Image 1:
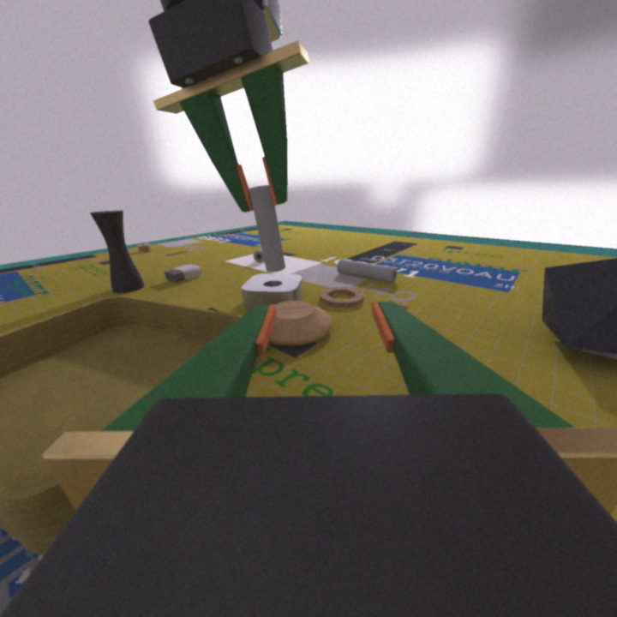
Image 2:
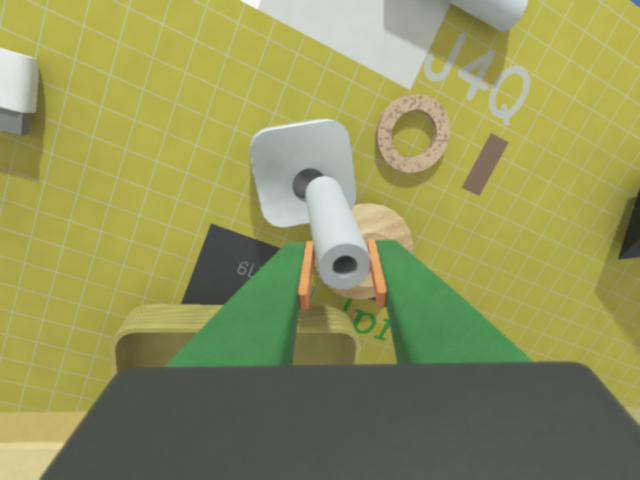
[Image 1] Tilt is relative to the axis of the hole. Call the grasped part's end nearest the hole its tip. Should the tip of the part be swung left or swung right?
It should be swung left.
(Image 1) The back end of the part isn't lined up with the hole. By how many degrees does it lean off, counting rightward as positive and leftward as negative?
-6°
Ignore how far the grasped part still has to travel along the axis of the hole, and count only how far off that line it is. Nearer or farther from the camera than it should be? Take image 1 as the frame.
nearer
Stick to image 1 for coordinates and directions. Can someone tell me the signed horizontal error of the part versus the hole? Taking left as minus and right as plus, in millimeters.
+3.5 mm
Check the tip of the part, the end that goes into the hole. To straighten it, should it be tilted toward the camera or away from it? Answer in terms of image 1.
Toward the camera
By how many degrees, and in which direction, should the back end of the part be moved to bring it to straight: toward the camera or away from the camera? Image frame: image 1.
5°, away from the camera
